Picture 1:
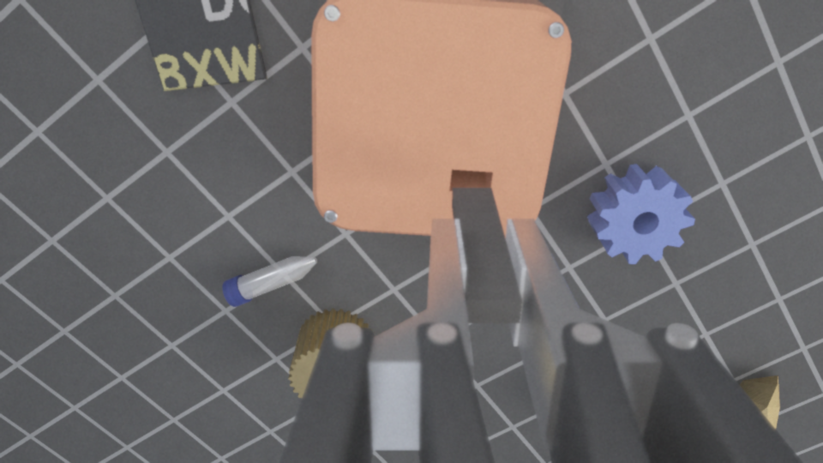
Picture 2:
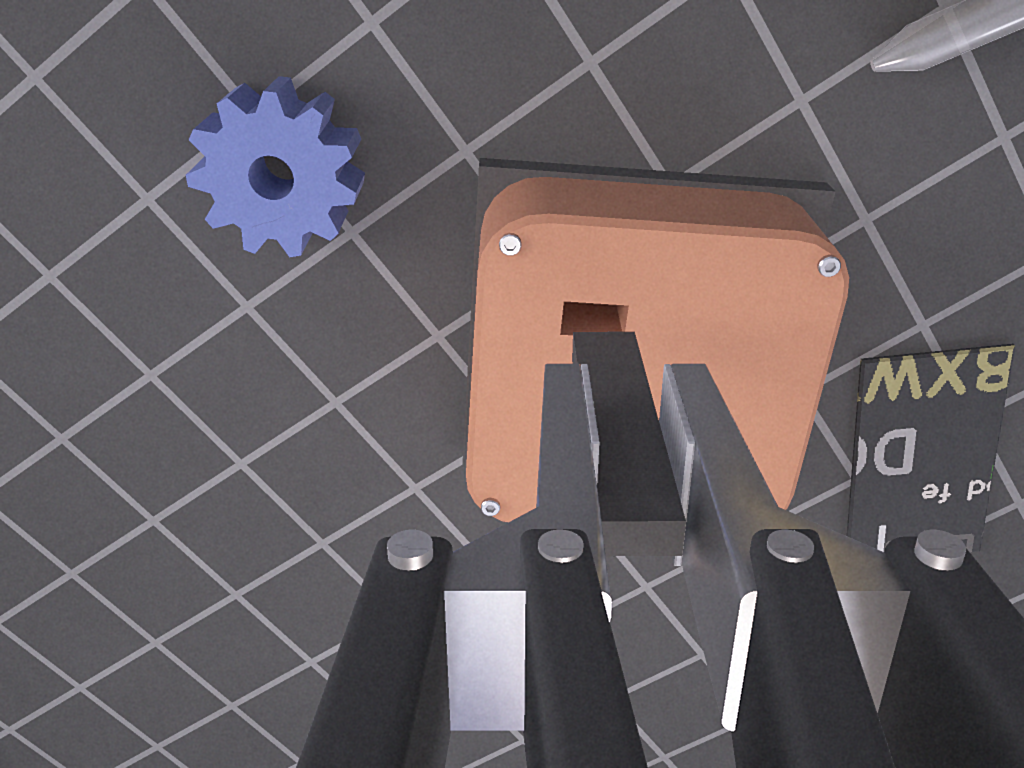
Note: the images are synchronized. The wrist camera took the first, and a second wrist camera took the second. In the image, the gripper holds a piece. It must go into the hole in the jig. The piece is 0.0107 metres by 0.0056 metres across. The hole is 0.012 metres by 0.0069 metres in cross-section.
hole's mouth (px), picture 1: (471, 181)
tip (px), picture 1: (471, 197)
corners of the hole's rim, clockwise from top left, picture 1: (451, 169), (493, 172), (489, 193), (449, 191)
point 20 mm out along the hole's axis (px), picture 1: (477, 212)
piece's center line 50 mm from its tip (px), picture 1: (491, 302)
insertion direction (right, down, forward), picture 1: [0.00, -0.48, 0.88]
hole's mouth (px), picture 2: (594, 320)
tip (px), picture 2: (603, 346)
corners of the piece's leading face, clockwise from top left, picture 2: (573, 331), (634, 331), (632, 360), (571, 360)
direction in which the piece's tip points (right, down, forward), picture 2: [-0.01, -0.49, 0.87]
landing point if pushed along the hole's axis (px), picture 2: (598, 320)
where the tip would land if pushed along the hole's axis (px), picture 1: (468, 181)

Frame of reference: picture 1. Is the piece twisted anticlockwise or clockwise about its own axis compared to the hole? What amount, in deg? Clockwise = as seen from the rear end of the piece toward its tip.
anticlockwise, 4°

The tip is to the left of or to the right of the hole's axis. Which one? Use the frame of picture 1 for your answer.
left

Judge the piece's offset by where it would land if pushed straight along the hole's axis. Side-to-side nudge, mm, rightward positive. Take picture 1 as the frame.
0.8 mm

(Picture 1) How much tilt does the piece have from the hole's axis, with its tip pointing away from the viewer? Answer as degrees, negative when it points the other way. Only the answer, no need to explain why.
0

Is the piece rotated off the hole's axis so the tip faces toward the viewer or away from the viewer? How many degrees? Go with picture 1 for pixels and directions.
0°

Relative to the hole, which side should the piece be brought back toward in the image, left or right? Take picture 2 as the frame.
Left

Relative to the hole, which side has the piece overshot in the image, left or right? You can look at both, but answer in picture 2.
Right
